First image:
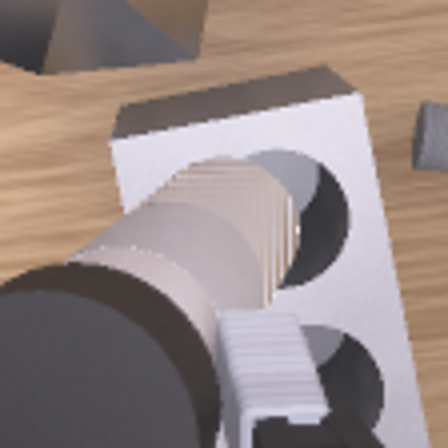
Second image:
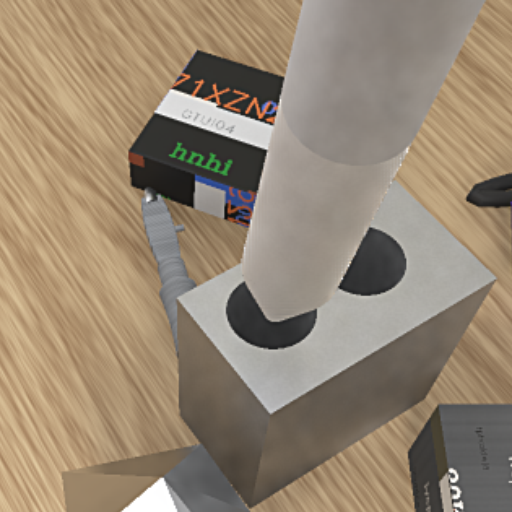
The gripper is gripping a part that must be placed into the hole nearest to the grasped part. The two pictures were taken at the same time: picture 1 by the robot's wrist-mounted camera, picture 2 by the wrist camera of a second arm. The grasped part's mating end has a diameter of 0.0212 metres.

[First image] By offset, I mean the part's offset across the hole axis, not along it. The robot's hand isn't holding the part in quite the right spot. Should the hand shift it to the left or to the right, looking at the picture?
It should shift it to the right.
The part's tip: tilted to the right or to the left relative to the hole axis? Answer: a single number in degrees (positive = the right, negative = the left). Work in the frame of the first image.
10
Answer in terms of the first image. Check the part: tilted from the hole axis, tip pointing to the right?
Yes
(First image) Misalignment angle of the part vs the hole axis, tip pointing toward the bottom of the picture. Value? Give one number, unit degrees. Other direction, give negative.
0
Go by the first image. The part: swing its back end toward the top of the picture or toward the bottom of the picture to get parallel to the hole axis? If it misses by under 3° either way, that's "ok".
ok
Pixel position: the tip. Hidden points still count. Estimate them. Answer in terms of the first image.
(241, 209)
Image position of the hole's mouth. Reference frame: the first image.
(277, 219)
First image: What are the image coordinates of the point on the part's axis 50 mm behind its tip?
(191, 269)
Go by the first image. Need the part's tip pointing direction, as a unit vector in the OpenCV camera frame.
[0.26, -0.09, 0.96]
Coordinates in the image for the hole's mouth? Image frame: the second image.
(271, 311)
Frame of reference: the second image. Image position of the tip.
(275, 311)
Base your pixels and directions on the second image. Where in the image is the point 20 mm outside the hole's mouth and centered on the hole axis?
(281, 255)
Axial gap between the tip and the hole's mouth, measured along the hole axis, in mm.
8.5 mm
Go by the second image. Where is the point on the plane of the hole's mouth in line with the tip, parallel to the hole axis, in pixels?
(271, 333)
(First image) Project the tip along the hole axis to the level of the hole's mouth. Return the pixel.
(239, 201)
